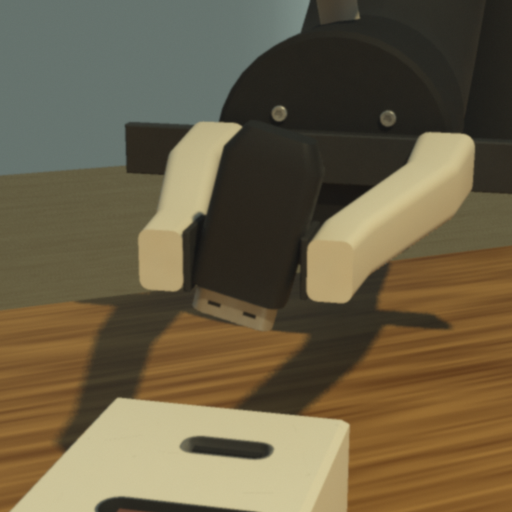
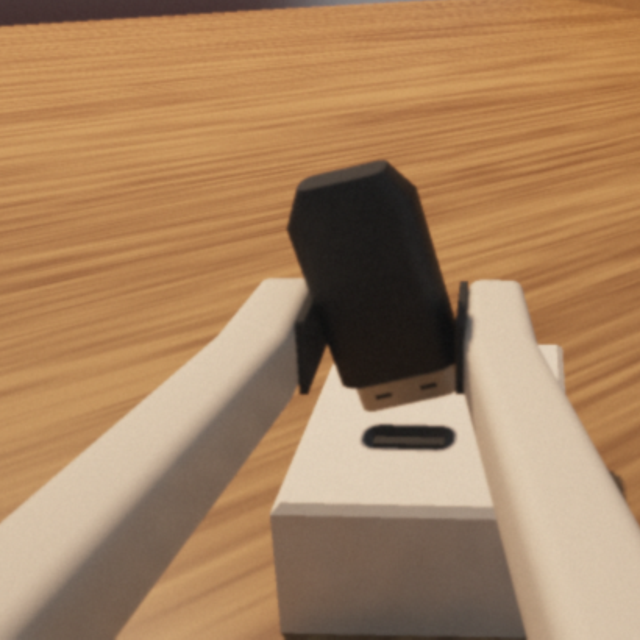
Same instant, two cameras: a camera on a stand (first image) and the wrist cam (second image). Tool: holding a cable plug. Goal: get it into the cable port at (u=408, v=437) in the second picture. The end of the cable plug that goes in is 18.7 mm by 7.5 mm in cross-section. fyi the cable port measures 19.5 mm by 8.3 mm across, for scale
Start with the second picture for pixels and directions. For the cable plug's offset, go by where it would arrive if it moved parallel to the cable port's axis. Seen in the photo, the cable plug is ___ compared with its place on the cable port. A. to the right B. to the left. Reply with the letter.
A

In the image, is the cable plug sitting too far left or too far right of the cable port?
Right

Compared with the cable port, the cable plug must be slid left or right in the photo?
Left

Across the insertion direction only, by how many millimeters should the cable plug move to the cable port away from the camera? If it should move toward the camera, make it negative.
+19 mm

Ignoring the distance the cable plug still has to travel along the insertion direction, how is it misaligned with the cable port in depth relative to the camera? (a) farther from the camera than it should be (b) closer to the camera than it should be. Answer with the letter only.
b

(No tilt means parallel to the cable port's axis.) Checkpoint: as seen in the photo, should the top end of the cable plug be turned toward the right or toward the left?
right

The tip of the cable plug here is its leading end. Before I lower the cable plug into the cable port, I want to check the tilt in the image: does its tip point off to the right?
Yes

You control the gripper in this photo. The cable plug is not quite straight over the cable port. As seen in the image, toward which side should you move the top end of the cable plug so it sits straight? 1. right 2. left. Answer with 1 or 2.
1
